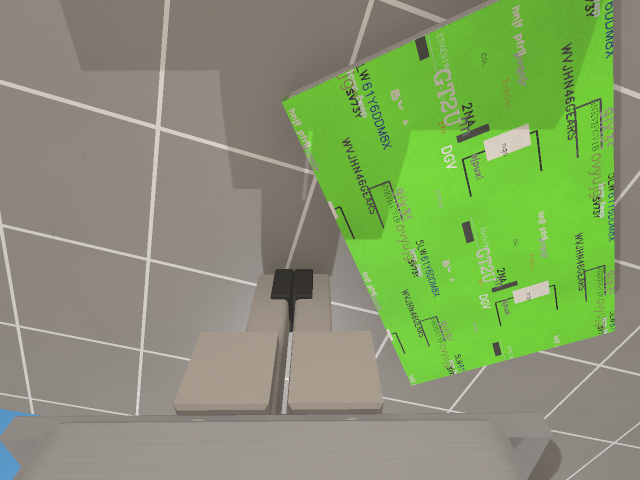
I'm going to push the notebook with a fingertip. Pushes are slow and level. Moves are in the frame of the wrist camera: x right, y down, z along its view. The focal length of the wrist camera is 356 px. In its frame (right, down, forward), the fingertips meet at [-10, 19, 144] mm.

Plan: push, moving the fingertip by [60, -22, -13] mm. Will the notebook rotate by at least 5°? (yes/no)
no

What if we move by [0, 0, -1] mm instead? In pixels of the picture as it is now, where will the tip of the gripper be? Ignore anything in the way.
[294, 286]
